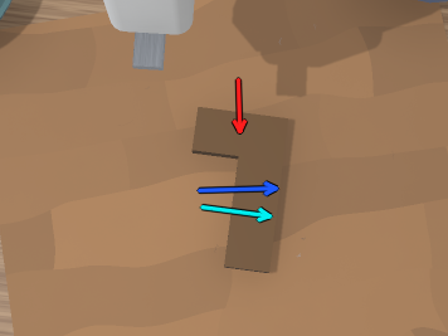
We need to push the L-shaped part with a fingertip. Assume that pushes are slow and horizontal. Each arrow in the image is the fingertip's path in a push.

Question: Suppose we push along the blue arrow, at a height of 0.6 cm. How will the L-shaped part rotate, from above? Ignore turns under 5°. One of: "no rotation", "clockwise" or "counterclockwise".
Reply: counterclockwise
